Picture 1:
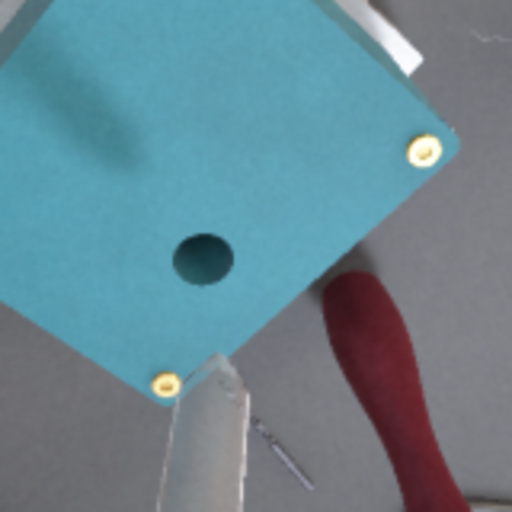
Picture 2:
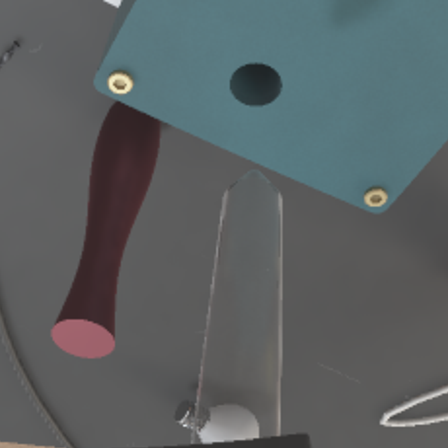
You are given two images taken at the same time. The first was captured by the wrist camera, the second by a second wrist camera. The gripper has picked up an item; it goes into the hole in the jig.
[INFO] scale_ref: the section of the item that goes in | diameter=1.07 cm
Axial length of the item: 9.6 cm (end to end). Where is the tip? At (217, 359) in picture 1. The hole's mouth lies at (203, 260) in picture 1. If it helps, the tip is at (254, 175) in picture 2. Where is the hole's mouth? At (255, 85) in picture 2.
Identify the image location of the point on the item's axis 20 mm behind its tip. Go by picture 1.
(207, 445)
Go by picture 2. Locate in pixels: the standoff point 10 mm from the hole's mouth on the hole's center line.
(255, 111)
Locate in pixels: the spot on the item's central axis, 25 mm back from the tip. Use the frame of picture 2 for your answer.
(249, 255)
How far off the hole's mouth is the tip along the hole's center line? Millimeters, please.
30.8 mm
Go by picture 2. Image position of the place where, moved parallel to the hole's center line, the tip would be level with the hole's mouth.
(256, 85)
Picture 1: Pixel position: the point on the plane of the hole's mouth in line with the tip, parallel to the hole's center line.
(203, 259)
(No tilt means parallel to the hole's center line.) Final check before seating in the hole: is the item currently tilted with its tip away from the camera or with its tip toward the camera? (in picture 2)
It is tilted with its tip 9° away from the camera.
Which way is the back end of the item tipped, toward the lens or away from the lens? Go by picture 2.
Toward the lens
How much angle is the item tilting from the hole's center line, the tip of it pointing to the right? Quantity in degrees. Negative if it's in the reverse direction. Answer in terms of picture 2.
1
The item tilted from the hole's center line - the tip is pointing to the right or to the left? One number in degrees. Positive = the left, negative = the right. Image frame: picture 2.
-1
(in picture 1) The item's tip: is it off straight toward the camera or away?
Away, by 2°.
